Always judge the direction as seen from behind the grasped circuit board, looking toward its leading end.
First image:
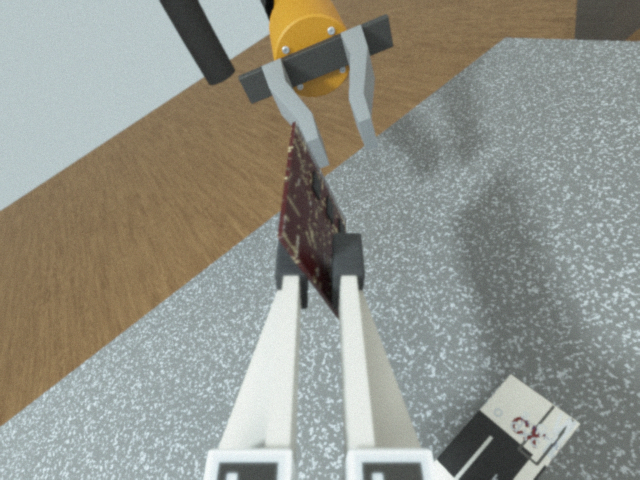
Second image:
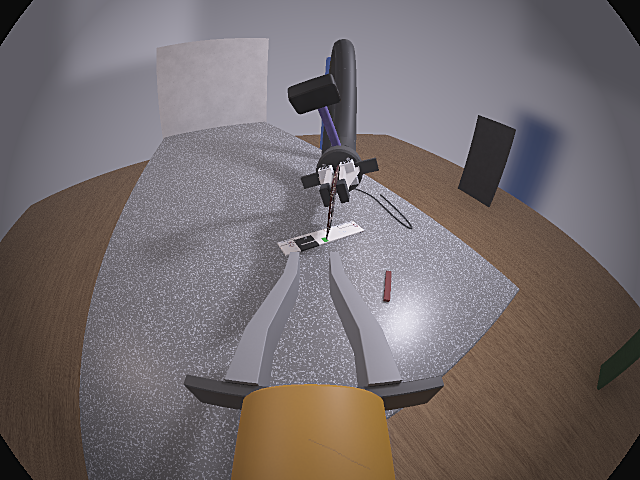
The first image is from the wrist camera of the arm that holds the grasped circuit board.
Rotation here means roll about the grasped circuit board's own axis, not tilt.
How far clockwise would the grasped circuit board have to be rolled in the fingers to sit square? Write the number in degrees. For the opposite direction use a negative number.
+22
